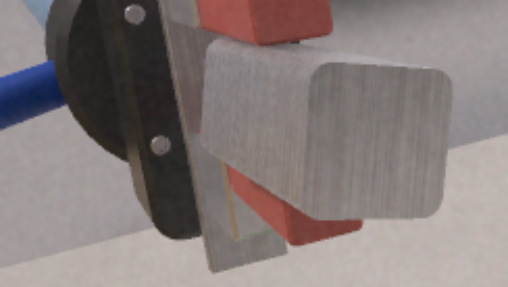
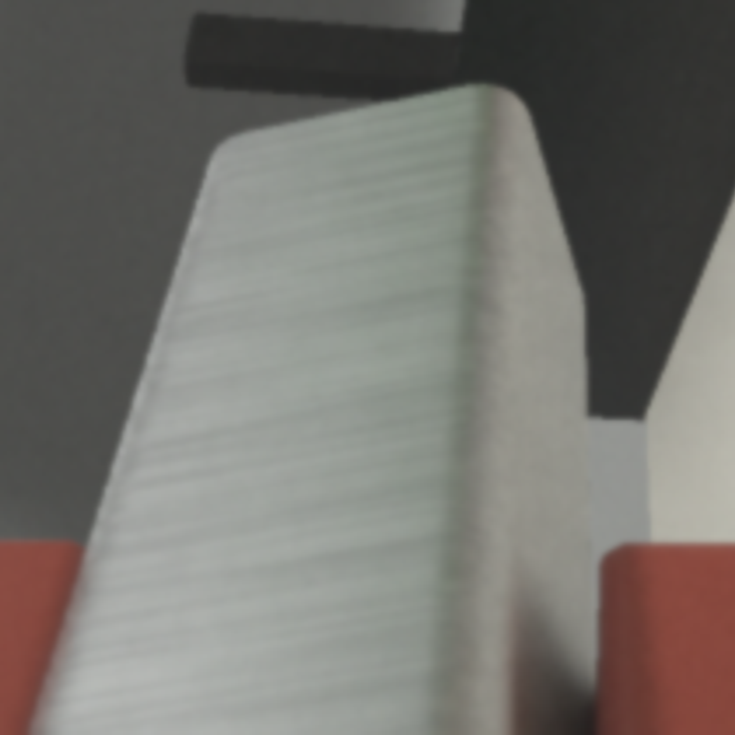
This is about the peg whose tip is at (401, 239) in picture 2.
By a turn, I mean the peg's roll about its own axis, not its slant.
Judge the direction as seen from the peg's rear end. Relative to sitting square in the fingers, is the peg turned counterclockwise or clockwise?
Counterclockwise

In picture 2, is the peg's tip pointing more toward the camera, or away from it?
Away

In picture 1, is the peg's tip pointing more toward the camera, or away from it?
Toward
